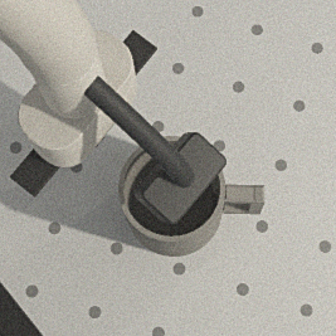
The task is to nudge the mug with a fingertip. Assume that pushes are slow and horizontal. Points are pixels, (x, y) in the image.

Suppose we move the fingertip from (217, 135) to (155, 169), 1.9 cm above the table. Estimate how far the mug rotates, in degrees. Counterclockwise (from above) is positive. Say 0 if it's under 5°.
44
